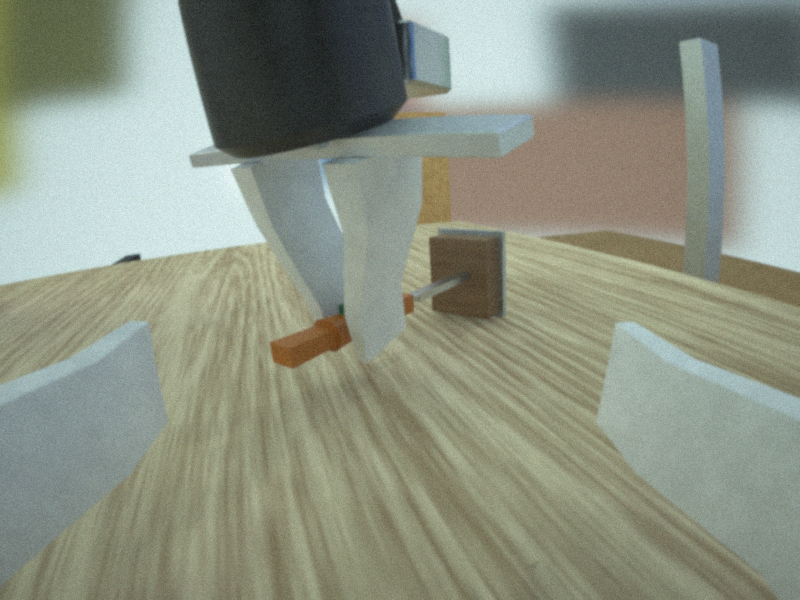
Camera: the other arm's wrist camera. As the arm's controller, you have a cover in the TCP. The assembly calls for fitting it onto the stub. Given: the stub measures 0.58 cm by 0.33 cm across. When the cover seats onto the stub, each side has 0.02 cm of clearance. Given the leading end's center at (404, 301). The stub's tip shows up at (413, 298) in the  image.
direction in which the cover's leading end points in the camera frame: [0.60, -0.25, 0.76]
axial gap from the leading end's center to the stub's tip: 9.1 mm
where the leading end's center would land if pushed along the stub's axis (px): (417, 295)

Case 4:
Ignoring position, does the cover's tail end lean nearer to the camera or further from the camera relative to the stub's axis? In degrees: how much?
0 deg

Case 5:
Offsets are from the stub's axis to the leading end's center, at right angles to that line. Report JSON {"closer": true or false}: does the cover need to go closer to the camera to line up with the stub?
{"closer": false}

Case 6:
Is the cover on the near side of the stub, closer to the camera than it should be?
Yes
